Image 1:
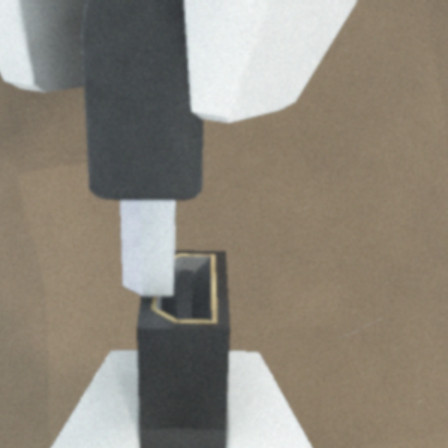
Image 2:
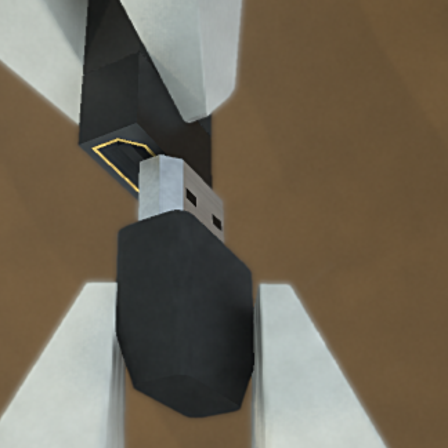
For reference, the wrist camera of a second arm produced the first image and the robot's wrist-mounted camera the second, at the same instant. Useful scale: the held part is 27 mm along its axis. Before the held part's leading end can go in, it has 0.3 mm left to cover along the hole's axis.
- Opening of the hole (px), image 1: (185, 286)
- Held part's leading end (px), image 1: (150, 267)
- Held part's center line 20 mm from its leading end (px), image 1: (147, 38)
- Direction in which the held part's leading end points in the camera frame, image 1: [-0.01, 0.84, 0.54]
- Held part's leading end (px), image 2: (187, 185)
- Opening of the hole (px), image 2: (148, 176)
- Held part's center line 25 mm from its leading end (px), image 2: (188, 379)
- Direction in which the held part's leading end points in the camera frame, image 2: [-0.01, -0.93, 0.38]
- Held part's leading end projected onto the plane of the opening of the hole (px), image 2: (187, 183)
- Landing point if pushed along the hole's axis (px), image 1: (150, 271)

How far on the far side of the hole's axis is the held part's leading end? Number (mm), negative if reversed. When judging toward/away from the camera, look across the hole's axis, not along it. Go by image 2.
1.1

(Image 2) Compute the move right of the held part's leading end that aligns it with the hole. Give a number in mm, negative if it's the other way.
-4.6

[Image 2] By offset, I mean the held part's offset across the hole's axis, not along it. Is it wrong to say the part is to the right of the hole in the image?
No

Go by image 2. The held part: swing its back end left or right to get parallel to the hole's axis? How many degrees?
Left, 0.6°

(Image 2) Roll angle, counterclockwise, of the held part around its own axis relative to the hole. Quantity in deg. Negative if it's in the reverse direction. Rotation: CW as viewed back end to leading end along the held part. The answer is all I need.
0.5

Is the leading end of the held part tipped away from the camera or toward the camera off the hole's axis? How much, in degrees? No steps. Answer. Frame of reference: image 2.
Toward, 1.2°

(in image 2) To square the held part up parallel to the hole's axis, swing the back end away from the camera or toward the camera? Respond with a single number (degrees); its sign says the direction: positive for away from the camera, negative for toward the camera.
-1.2

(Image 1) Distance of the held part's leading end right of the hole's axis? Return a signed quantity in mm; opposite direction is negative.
-3.2

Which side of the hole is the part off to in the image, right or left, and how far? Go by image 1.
Left, 3.2 mm
